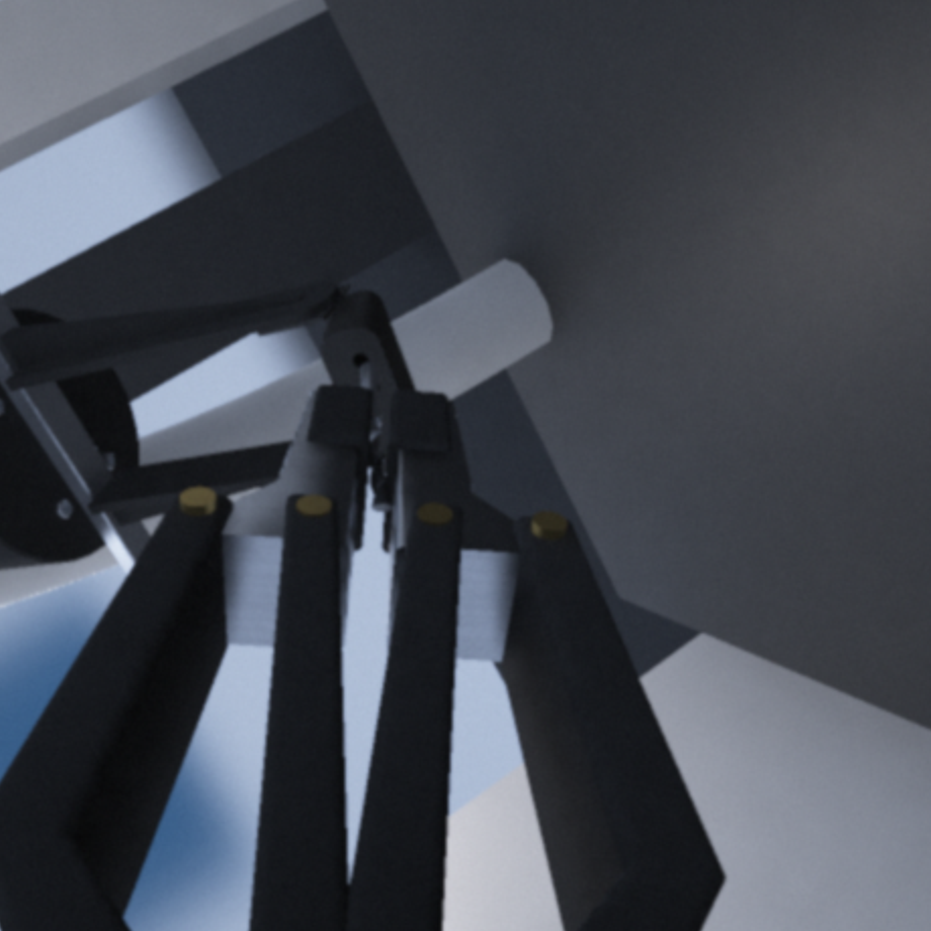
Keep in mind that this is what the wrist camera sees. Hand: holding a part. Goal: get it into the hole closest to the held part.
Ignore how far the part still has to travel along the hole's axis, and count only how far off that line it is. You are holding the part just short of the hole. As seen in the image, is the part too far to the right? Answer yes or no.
Yes

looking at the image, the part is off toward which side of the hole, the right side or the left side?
the right side

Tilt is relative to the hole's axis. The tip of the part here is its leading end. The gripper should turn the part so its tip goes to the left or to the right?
So the tip goes to the right.

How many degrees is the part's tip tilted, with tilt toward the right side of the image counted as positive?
-5°
